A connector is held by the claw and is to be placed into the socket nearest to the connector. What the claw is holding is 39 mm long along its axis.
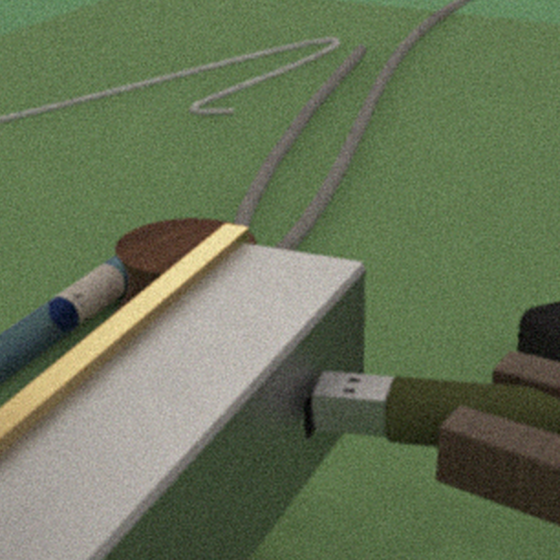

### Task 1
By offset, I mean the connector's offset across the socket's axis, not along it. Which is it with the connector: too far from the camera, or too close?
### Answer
Too close to the camera, 2.0 mm.

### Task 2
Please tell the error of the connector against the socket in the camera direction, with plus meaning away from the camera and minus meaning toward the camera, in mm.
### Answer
-2.0 mm

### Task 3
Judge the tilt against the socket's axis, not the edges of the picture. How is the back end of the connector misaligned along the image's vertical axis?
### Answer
Tilted up

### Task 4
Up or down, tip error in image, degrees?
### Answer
Down 6.6°

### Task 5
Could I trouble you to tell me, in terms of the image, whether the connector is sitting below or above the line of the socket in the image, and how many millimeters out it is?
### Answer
Above, 1.6 mm

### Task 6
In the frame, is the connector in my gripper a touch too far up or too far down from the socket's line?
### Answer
up

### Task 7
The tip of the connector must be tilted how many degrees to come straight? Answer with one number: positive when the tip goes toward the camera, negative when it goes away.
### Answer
-6.2°

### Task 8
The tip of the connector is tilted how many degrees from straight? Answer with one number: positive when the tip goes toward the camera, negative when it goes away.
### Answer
+6.2°
